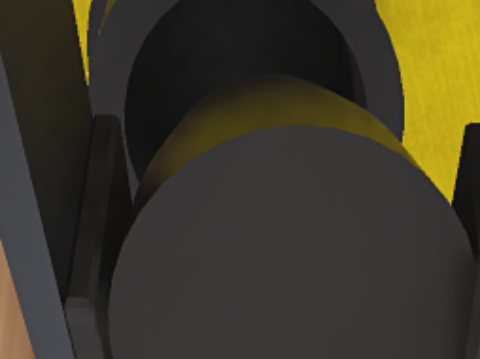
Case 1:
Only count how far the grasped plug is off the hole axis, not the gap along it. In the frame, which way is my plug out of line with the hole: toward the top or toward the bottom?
bottom
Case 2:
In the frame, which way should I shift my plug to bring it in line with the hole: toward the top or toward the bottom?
top
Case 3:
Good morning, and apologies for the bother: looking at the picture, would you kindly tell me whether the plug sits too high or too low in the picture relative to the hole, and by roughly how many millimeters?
Too low, by 1.5 mm
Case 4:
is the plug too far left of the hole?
no
